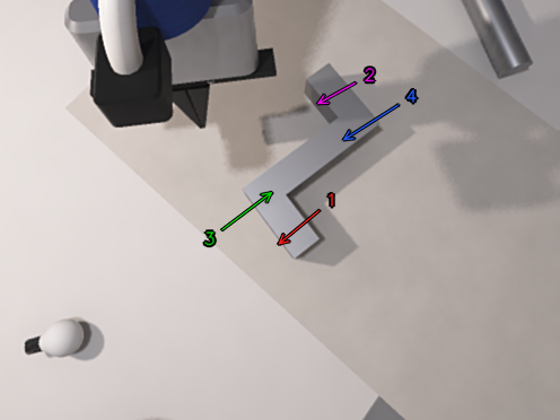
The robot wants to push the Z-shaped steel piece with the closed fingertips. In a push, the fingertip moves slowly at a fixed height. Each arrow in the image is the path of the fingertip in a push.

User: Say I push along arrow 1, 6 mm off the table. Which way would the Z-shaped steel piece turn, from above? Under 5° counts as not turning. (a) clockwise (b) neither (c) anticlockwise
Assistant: a
